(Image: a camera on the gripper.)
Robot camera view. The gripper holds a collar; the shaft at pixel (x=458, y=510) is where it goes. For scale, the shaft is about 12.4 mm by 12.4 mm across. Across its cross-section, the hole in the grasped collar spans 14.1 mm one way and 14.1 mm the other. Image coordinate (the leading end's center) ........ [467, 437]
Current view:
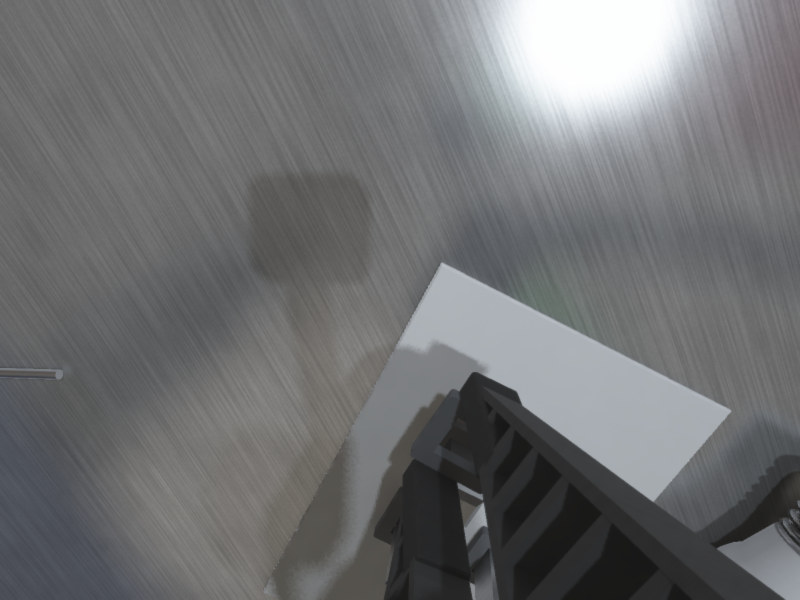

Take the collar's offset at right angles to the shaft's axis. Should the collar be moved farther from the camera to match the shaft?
Yes
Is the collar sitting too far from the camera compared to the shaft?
No
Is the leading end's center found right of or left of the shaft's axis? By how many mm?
3 mm right
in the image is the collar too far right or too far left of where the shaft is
too far right
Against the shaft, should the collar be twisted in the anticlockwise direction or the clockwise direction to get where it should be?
anticlockwise
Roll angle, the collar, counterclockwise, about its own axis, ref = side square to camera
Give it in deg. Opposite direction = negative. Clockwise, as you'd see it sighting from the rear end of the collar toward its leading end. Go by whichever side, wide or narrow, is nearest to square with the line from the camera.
-28
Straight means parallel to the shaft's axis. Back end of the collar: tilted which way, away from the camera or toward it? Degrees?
Away from the camera, 3°
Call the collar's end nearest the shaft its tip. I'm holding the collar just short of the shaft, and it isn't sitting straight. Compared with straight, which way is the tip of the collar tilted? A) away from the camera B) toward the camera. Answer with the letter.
B
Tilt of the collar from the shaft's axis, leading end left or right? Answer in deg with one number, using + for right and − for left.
4
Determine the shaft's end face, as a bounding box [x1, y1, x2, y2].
[440, 496, 476, 525]
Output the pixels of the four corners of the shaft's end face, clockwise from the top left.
[453, 496], [476, 507], [463, 525], [440, 514]
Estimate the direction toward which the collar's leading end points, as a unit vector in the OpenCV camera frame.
[0.17, -0.37, 0.91]
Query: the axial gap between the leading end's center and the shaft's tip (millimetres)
5
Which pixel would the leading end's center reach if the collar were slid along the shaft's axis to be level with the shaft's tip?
[467, 427]
